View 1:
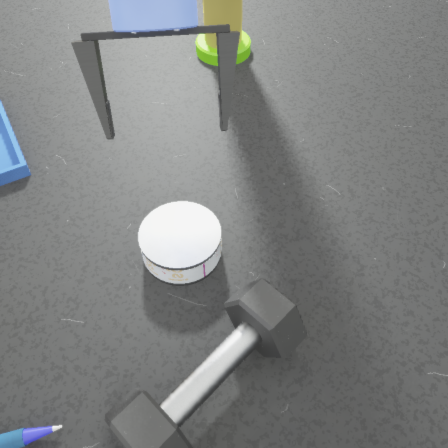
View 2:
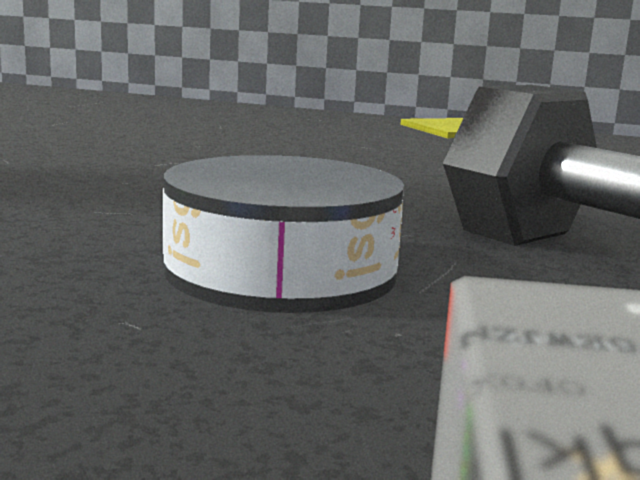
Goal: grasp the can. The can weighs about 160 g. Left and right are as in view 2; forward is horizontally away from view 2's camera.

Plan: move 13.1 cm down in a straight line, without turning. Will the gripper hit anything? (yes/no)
yes
